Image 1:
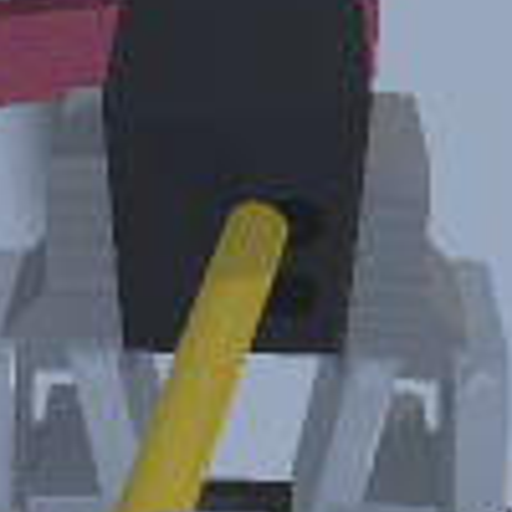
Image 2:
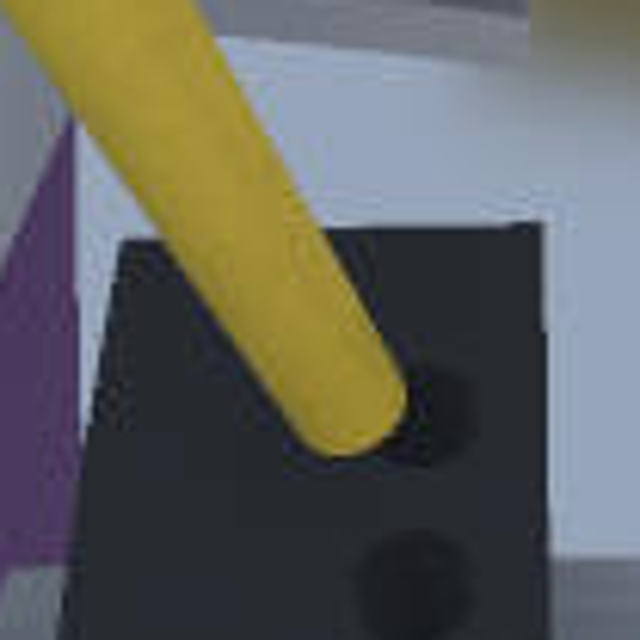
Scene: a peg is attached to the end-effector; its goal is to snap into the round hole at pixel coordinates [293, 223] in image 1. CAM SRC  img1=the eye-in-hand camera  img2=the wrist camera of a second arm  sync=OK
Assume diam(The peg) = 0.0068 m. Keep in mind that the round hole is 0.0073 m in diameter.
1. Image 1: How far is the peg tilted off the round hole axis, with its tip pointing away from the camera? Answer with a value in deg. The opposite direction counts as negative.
0
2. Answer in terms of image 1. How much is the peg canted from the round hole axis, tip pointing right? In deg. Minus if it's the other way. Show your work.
Tip at (258, 226)
30 mm back along its center line: (186, 422)
If it were straight, that would be at (253, 427)
The difference has a component of 68.1 px left
At about 10.39 px/mm, that's 68.1 / 10.39 = 6.6 mm
Its back end leans asin(6.6 / 30) = 13° that way, so its tip points right
=> 13
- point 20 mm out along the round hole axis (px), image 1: (294, 349)
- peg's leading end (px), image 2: (349, 404)
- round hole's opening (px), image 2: (418, 414)
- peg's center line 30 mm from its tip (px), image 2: (124, 43)
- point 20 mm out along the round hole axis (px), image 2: (390, 185)
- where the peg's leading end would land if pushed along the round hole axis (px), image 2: (351, 413)
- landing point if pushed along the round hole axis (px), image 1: (258, 221)
